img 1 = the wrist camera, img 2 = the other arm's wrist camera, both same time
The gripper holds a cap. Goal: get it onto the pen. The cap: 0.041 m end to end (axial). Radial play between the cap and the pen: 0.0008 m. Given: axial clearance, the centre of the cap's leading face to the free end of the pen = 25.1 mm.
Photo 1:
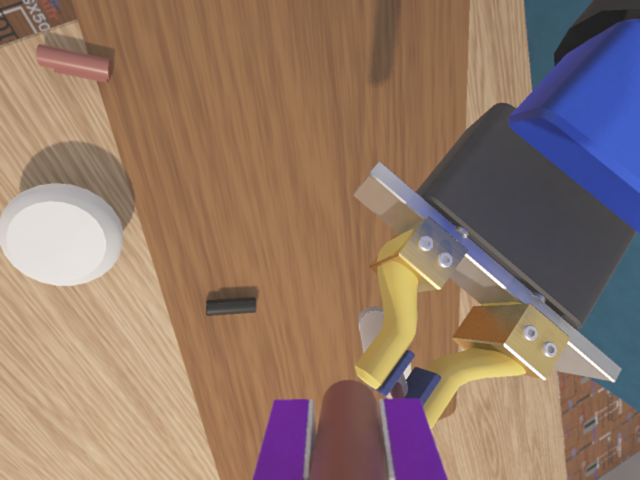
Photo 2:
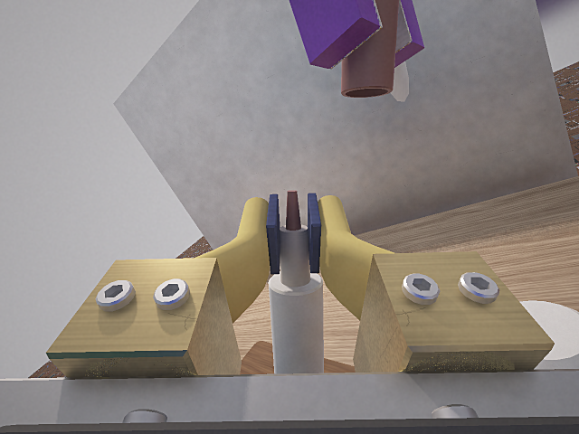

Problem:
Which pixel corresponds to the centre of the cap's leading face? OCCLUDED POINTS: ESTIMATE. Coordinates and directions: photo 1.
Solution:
(349, 406)
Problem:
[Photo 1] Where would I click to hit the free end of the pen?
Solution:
(400, 405)
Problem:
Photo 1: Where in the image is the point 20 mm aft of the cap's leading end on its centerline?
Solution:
(348, 460)
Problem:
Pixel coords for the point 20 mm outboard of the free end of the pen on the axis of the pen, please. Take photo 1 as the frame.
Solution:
(413, 445)
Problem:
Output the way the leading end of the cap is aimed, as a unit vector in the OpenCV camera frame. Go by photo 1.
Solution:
[0.09, -0.07, 0.99]
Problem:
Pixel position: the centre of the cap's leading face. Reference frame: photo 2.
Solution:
(366, 93)
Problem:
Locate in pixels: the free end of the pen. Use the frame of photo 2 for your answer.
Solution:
(292, 190)
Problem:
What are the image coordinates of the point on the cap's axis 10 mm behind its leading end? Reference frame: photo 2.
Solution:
(368, 50)
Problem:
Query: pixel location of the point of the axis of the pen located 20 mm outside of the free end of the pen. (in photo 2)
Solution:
(289, 116)
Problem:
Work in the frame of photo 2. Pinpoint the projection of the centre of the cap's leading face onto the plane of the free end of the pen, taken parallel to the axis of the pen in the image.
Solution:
(363, 187)
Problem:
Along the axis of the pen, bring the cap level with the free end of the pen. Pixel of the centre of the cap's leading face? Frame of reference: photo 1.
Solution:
(347, 364)
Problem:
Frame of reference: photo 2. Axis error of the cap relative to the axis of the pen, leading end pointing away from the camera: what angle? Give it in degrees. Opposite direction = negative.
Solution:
-1
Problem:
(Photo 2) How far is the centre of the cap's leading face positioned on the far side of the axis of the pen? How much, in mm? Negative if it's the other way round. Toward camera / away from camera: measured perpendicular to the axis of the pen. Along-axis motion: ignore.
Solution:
3.6
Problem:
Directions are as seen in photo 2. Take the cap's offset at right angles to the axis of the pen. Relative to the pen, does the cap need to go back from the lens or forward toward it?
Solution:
Forward toward the lens, 3.6 mm.
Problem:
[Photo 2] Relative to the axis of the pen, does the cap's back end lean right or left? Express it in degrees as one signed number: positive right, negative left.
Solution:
1
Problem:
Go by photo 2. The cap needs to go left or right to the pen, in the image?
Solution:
Left
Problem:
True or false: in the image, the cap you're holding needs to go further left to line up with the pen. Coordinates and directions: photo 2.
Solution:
True
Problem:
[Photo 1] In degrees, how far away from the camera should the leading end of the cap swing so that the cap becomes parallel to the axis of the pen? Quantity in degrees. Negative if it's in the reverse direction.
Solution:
0
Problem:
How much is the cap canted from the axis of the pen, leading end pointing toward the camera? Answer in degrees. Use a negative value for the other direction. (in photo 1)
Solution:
0
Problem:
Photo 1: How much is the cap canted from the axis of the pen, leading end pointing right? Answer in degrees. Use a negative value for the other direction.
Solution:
2
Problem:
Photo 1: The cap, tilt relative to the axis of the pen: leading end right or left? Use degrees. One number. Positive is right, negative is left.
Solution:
2
